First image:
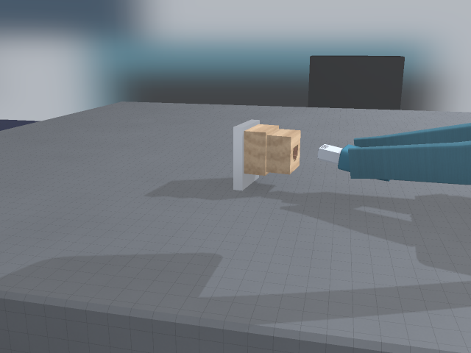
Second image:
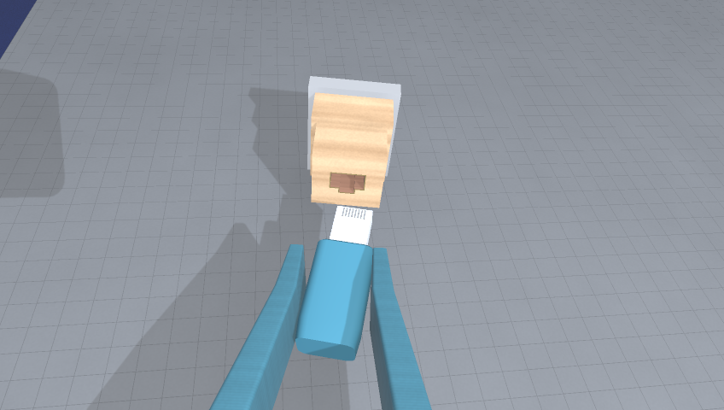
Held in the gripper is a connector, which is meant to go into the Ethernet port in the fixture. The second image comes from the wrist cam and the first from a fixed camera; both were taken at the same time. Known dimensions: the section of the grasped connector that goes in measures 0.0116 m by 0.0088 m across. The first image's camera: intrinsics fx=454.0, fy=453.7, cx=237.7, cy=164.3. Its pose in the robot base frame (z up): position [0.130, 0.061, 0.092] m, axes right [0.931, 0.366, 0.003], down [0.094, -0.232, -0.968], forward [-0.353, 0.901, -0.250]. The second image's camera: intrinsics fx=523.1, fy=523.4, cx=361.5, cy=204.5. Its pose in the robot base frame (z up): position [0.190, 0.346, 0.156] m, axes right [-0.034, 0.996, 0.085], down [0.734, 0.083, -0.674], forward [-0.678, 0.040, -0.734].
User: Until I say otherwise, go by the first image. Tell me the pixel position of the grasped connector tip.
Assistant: (320, 150)

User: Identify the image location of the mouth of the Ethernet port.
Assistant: (295, 151)

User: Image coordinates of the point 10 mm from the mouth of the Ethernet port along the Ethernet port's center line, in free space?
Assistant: (310, 153)

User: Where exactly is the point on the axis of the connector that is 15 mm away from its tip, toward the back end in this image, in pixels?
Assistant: (342, 156)

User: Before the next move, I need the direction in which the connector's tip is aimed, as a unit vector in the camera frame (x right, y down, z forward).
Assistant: [-0.87, -0.25, 0.43]

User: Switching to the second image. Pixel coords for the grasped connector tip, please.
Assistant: (355, 213)

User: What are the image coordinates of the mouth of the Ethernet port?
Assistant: (347, 181)

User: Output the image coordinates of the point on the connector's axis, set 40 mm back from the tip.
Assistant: (330, 326)

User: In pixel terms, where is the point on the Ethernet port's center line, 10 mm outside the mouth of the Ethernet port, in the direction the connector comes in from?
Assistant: (345, 202)

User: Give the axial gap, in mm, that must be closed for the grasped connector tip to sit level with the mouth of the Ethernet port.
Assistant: 16.0 mm

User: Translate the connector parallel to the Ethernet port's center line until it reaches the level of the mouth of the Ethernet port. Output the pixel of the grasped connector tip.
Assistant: (357, 179)

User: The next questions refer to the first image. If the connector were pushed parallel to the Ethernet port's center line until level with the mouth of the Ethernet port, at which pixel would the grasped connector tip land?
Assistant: (296, 148)

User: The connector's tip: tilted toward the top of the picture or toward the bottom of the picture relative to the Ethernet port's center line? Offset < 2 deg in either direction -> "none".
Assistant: up

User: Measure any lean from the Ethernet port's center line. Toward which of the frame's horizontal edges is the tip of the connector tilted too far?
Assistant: Toward the top edge

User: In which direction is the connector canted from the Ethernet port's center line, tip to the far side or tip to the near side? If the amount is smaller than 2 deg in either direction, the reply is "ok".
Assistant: far side

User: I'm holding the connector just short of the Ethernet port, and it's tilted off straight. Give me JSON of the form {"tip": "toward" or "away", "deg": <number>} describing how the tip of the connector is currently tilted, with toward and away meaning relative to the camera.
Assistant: {"tip": "away", "deg": 5}

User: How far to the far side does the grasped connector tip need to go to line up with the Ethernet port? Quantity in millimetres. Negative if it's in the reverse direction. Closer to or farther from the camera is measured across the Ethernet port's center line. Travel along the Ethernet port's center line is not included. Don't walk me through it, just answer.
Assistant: -2.9
